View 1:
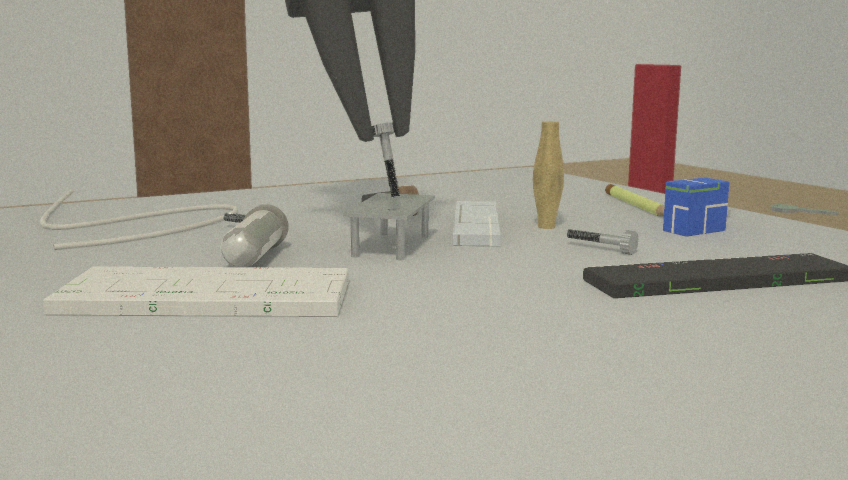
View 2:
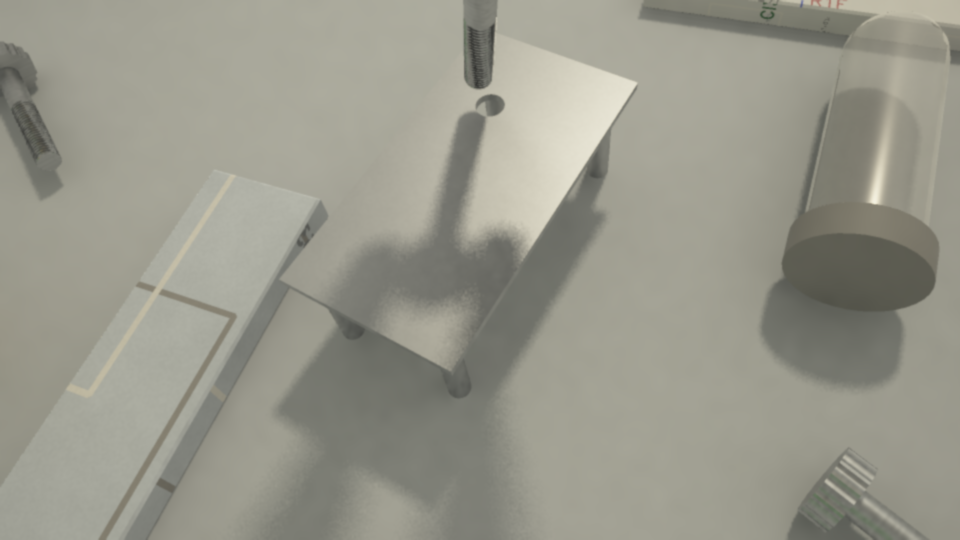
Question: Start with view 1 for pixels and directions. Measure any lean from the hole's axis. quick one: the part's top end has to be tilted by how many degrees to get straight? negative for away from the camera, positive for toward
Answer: +15°

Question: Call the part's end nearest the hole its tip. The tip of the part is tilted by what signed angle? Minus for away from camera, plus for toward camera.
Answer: +15°

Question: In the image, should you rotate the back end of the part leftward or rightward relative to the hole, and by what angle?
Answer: Rightward, 11°

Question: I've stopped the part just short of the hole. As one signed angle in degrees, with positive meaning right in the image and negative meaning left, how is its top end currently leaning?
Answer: -11°

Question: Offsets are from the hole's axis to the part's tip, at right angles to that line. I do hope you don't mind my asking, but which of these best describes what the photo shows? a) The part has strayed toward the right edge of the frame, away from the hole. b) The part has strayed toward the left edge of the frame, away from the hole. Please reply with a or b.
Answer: a
